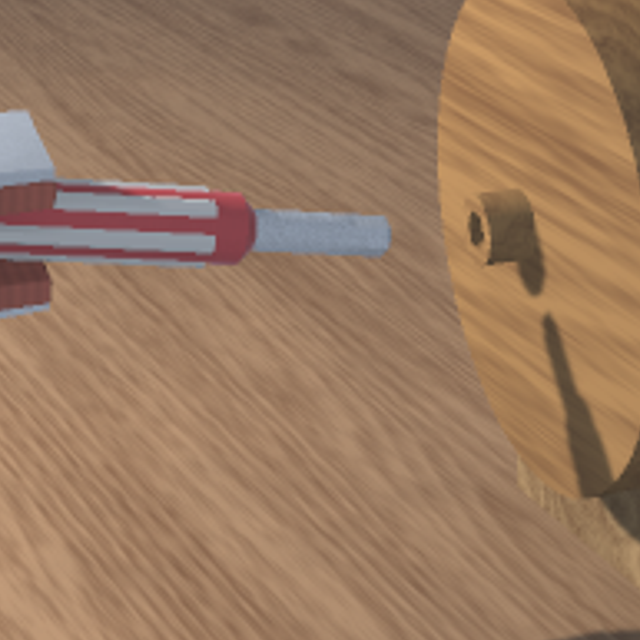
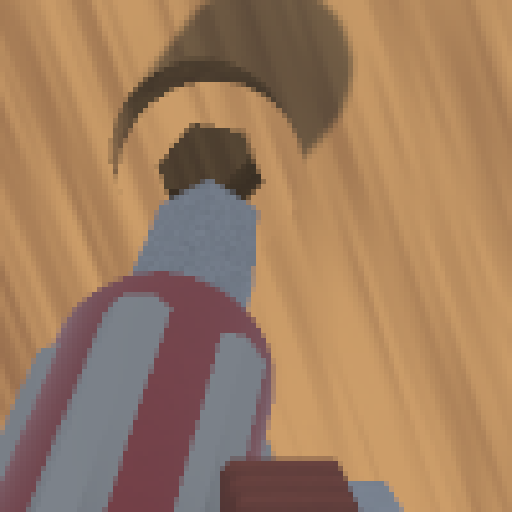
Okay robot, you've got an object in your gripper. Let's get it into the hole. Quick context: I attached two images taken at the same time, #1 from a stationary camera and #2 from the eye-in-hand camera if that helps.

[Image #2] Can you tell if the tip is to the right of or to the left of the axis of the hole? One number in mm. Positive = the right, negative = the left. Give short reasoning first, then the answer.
Tip at x=208, y=231, hole at x=210, y=173
Gap along the axis ≈ 21.6 mm
Pushed straight in, it lands at x=185, y=174
Its miss has a component of 24.5 px to the left
Scale that way ≈ 11.36 px/mm
Offset = 24.5 / 11.36 = 2.2 mm
Answer: -2.2
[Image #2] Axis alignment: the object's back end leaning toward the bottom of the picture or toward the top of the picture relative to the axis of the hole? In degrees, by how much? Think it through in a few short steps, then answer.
Tip at x=208, y=231
50 mm back along its center line: x=132, y=471
If it were straight, that would be at x=281, y=419
The difference has a component of 56.6 px toward the bottom of the picture
At about 15.11 px/mm, that's 56.6 / 15.11 = 3.7 mm
Its back end leans asin(3.7 / 50) = 4° that way, so its tip points toward the top of the picture
Answer: 4 degrees down
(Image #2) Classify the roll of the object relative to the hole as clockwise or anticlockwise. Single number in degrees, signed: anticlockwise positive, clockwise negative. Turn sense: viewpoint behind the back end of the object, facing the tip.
-21
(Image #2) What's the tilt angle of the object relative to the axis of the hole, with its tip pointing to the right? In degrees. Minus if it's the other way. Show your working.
Tip at x=208, y=231
50 mm back along its center line: x=132, y=471
If it were straight, that would be at x=281, y=419
The difference has a component of 145.4 px to the left
At about 15.85 px/mm, that's 145.4 / 15.85 = 9.2 mm
Its back end leans asin(9.2 / 50) = 11° that way, so its tip points to the right
Answer: 11
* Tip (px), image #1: x=384, y=236
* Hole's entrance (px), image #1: x=476, y=230
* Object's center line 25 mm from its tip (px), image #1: x=275, y=231
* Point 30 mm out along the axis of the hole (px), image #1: x=347, y=250
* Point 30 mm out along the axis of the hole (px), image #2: x=246, y=256
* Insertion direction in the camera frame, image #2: [0.00, -0.37, 0.93]
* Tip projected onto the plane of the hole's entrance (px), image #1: x=477, y=222
